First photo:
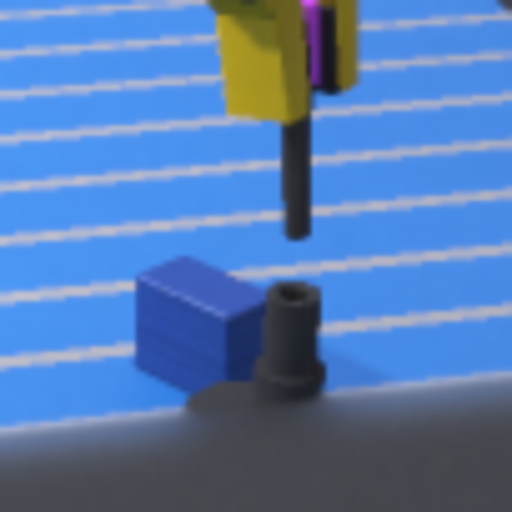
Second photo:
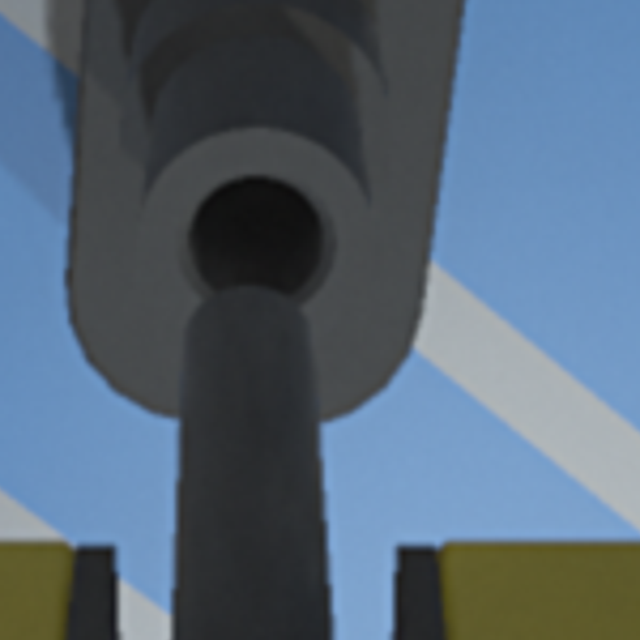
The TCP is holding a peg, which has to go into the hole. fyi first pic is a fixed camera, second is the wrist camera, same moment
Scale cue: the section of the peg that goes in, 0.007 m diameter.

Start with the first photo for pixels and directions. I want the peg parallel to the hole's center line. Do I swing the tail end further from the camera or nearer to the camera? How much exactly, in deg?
Nearer, 1°
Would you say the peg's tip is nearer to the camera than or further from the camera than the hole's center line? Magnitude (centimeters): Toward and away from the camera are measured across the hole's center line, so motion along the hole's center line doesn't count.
Further, 0.04 cm
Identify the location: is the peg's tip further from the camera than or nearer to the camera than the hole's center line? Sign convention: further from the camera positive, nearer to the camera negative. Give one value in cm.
0.04
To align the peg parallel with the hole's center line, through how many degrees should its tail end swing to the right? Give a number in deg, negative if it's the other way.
3
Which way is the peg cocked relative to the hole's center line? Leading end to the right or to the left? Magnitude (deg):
Right, 3°
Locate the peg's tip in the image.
(297, 235)
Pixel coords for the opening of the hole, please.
(293, 292)
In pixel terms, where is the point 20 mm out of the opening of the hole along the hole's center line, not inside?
(297, 218)
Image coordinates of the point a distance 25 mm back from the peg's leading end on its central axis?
(296, 140)
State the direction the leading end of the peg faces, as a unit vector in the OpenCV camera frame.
[0.03, 0.94, 0.34]
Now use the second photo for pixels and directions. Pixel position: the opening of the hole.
(256, 244)
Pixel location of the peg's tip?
(248, 343)
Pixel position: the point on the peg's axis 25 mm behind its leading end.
(251, 580)
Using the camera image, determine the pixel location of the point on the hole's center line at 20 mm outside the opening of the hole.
(256, 375)
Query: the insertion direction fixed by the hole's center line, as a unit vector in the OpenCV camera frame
[0.00, -0.46, 0.89]
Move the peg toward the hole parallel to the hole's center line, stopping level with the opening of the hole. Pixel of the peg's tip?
(248, 246)
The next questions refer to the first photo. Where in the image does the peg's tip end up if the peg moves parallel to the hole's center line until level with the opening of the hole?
(294, 291)
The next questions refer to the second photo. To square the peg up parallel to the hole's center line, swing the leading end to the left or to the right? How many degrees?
Right, 1°
